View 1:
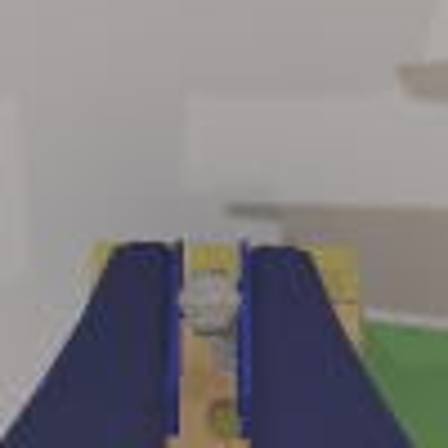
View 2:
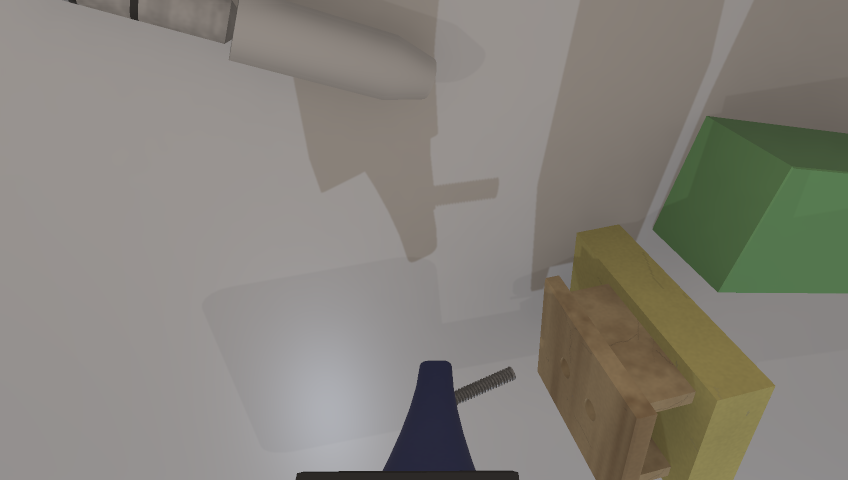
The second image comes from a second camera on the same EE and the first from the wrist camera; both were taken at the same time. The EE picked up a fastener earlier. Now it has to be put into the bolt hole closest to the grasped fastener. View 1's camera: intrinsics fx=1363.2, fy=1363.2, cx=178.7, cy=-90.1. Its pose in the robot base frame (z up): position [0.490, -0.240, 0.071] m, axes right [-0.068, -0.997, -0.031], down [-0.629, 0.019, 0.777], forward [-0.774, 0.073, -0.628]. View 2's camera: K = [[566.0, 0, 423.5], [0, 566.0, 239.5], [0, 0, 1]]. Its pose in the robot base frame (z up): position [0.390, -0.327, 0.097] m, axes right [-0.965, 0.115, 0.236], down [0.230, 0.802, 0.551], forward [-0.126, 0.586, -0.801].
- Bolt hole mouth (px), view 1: (227,419)
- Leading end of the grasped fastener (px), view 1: (234,363)
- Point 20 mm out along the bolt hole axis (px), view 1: (231,341)
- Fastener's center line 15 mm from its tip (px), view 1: (217,319)
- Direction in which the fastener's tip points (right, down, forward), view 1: [0.13, 0.52, 0.84]
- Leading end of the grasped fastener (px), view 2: (512,372)
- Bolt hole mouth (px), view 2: (565,368)
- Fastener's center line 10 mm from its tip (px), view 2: (468,392)
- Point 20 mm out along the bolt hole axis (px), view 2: (472,389)
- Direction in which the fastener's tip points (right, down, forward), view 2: [0.92, -0.35, 0.19]
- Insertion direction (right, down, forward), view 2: [0.97, -0.18, 0.16]
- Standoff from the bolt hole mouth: 10.9 mm
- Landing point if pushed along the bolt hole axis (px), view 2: (562,361)
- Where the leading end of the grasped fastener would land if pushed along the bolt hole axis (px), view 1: (232,403)
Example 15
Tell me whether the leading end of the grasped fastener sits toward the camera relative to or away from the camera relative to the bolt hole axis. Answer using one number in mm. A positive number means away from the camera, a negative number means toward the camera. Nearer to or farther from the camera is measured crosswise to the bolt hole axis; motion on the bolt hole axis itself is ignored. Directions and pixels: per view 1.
+1.6
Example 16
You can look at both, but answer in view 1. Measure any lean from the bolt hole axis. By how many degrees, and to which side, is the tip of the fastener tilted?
6° to the right
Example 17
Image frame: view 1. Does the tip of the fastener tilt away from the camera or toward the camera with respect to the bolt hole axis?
Away
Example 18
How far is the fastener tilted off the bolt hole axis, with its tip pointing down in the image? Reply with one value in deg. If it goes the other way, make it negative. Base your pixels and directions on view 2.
-10
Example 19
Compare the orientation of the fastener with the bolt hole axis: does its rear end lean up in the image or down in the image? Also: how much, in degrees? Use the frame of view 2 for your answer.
10 degrees down
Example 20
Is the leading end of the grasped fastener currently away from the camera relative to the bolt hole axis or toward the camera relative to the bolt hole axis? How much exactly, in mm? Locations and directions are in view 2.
0.6 mm away
